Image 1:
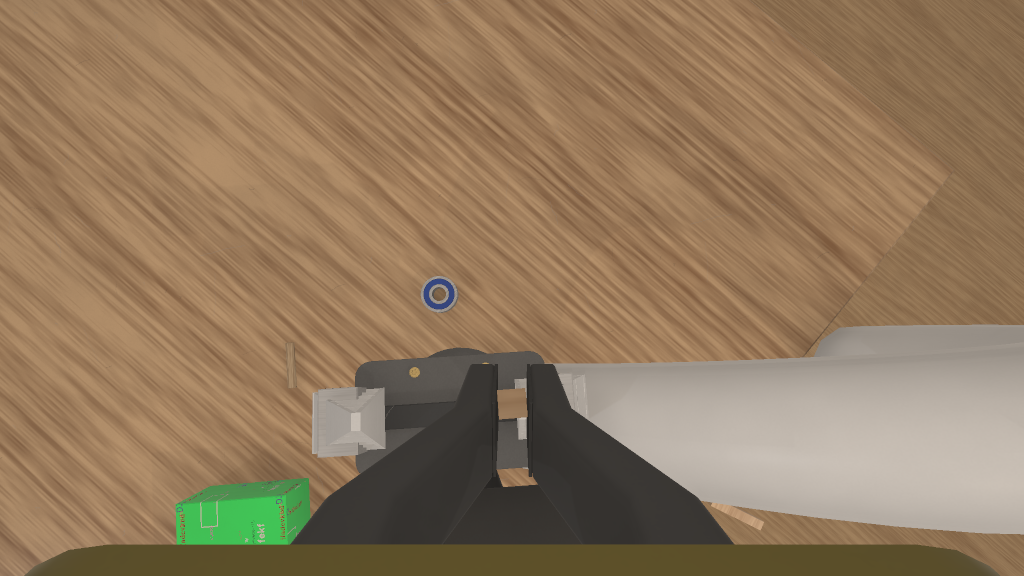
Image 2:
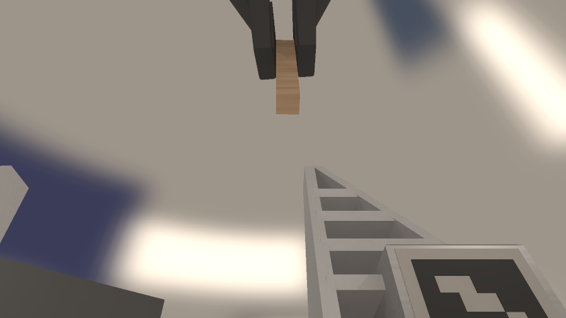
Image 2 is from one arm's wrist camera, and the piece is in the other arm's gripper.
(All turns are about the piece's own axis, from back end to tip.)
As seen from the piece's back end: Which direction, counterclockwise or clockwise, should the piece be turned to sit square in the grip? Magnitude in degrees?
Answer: Clockwise, 4°
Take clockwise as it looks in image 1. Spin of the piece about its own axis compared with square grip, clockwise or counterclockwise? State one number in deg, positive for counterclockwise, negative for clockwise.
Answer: +4
